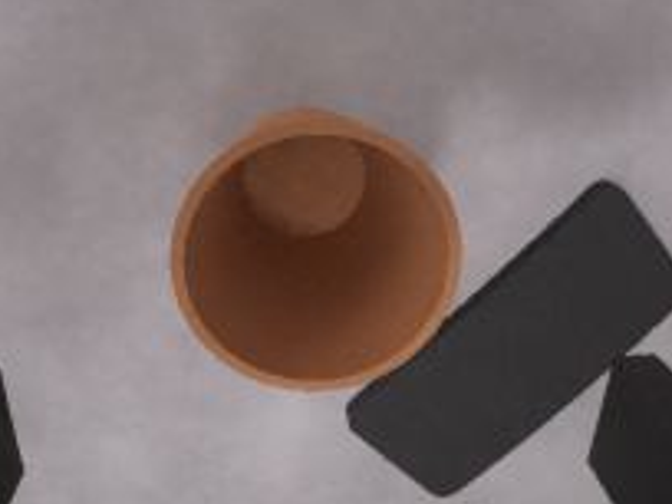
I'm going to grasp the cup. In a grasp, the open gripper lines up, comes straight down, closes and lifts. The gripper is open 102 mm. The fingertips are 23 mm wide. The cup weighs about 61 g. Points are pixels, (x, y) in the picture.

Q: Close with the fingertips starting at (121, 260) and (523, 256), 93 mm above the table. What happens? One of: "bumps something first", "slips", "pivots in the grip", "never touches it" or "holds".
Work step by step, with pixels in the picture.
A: Way in: clear.
Between the pads: nothing. They close 4 mm short of it.
Answer: never touches it
